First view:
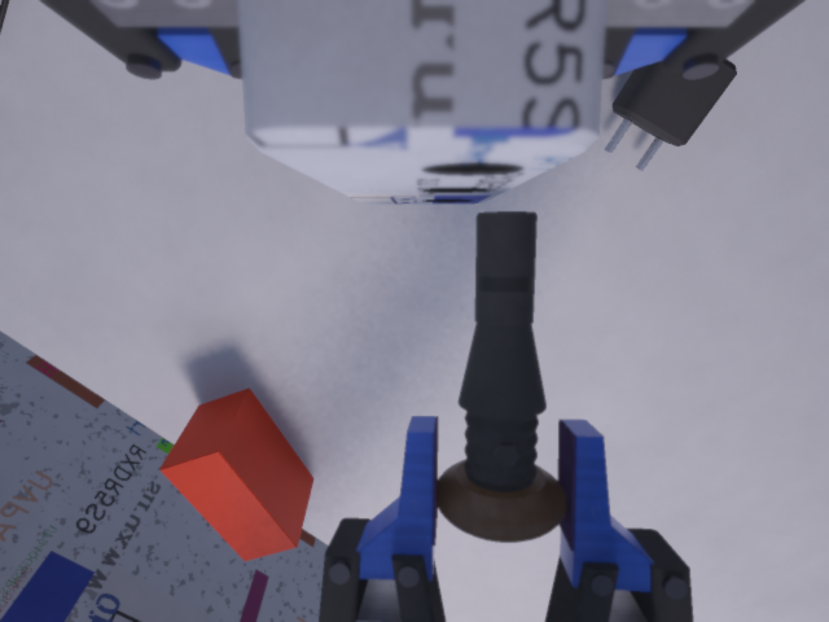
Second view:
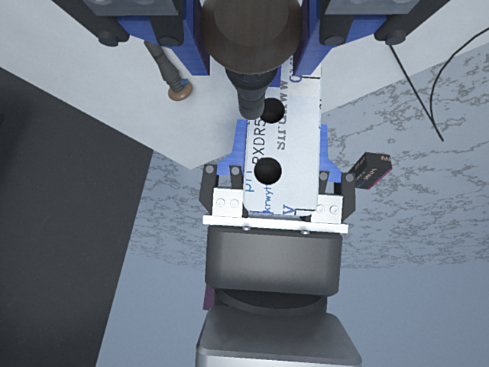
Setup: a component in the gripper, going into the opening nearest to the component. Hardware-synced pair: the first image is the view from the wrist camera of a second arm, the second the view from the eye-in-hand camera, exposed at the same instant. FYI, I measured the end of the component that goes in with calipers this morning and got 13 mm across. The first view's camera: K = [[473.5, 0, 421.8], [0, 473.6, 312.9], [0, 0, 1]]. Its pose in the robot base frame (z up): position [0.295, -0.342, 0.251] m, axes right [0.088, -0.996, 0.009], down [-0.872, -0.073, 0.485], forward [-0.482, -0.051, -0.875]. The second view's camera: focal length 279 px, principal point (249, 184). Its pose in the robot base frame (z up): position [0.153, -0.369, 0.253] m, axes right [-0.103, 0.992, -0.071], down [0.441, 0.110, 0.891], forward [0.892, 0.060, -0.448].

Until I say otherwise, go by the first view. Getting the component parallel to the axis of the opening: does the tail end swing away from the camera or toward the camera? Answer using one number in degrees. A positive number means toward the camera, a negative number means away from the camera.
-1

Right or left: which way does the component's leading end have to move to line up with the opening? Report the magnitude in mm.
Left, 10.9 mm

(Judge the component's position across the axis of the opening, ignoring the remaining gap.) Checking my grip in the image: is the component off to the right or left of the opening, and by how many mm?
Right, 10.9 mm

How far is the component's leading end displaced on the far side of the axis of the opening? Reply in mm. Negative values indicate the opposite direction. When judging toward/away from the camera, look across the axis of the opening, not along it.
-0.4
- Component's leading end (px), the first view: (506, 212)
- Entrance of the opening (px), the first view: (456, 190)
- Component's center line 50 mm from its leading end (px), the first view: (500, 433)
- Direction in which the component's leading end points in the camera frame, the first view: [0.00, -0.99, -0.15]
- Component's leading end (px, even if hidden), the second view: (251, 108)
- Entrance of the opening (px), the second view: (271, 110)
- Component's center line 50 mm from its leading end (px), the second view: (251, 53)
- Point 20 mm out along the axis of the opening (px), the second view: (274, 93)
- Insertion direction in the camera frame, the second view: [0.01, 0.13, 0.99]
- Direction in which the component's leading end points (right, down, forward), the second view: [0.01, 0.11, 0.99]
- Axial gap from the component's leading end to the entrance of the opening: 4.9 mm
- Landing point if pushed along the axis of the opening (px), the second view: (251, 112)
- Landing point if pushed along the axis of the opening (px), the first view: (507, 189)

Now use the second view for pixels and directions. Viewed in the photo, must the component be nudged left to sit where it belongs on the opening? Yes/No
No

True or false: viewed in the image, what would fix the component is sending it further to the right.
True
